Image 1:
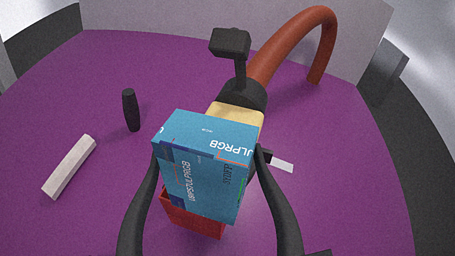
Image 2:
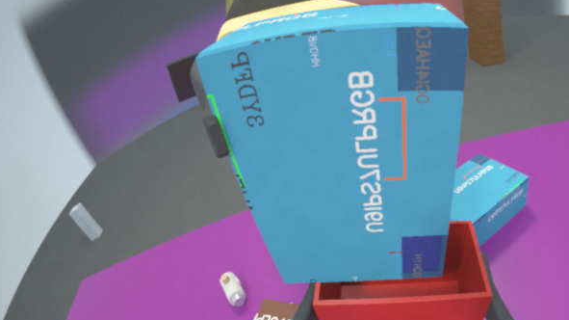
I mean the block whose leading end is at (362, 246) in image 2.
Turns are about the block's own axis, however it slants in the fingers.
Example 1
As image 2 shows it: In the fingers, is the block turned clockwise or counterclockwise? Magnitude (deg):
22° clockwise
